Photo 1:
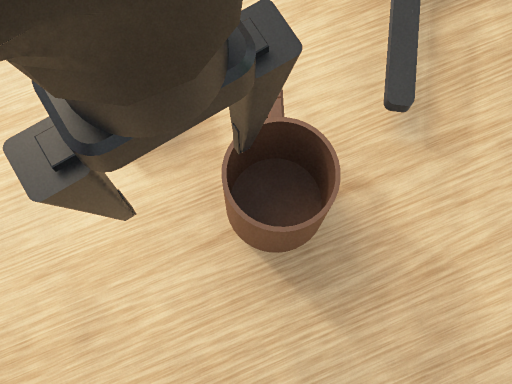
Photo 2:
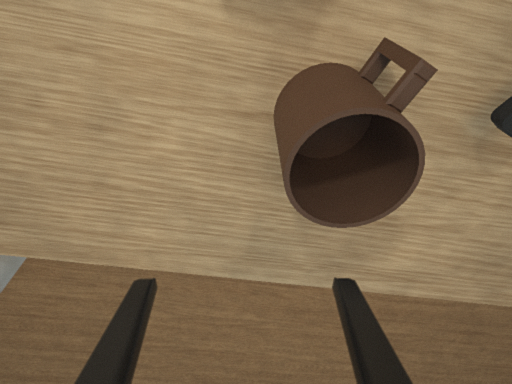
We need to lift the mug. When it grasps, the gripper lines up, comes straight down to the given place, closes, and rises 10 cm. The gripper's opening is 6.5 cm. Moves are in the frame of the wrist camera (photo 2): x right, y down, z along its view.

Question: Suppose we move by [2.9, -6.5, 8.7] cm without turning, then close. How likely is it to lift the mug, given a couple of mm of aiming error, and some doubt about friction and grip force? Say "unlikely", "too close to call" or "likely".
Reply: likely

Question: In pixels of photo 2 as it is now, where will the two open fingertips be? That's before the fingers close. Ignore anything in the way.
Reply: [245, 141] and [348, 142]

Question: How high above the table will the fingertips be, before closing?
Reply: 7.0 cm

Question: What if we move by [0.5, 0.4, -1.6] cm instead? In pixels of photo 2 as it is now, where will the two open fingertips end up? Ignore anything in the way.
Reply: [158, 308] and [360, 307]

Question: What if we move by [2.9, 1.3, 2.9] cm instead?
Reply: [240, 293] and [382, 293]
